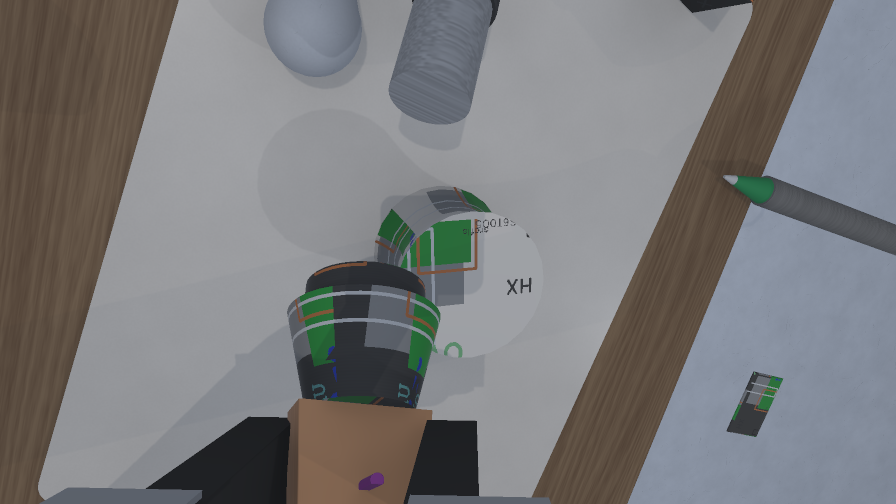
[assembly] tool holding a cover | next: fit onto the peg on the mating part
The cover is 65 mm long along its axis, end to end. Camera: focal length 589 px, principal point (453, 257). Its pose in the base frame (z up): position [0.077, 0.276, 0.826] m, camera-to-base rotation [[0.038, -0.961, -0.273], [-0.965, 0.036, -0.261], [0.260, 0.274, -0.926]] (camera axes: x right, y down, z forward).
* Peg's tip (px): (429, 99)
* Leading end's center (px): (366, 288)
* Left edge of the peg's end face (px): (388, 87)
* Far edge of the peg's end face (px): (423, 121)
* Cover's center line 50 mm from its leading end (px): (357, 483)
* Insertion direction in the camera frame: [0.20, -0.91, 0.36]
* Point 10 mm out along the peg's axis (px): (422, 126)
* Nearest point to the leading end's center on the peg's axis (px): (380, 289)
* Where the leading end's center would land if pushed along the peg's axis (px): (416, 101)
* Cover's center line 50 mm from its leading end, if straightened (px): (314, 481)

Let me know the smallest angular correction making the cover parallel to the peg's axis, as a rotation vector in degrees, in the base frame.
[-9, -10, -7]

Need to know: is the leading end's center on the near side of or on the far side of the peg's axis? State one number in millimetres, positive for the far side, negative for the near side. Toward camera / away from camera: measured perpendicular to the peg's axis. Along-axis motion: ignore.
3.1

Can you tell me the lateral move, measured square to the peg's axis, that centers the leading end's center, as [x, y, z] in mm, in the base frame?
[0.9, -3.4, 3.3]

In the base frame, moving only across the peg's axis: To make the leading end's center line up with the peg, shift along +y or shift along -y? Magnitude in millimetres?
-y, 3.4 mm

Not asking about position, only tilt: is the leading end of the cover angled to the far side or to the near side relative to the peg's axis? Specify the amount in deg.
Far side, 10°
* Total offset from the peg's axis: 4.8 mm
